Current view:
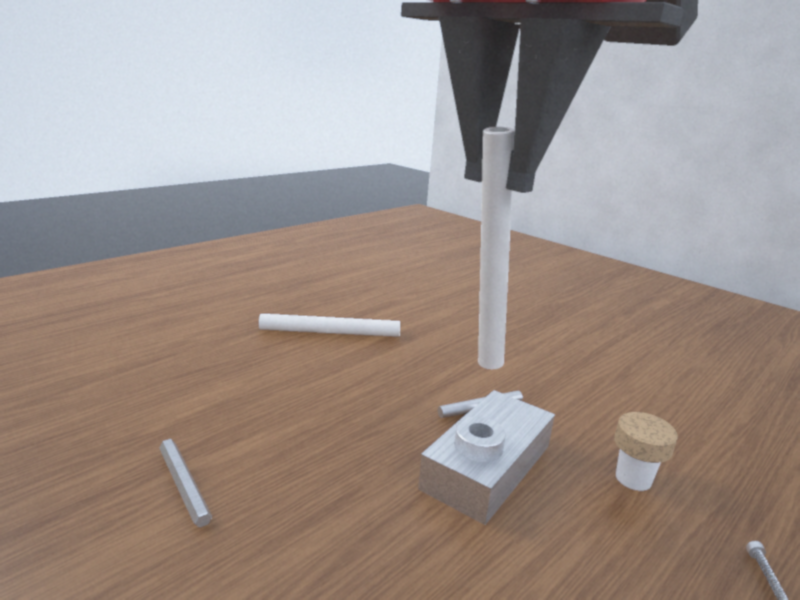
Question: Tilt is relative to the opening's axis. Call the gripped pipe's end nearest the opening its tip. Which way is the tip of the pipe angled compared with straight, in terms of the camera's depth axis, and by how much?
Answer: Away from the camera, 7.2°

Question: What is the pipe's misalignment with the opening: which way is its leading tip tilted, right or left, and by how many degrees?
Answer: Right, 5.1 degrees

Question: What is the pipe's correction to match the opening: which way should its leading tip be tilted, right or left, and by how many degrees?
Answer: Left, 5.1 degrees
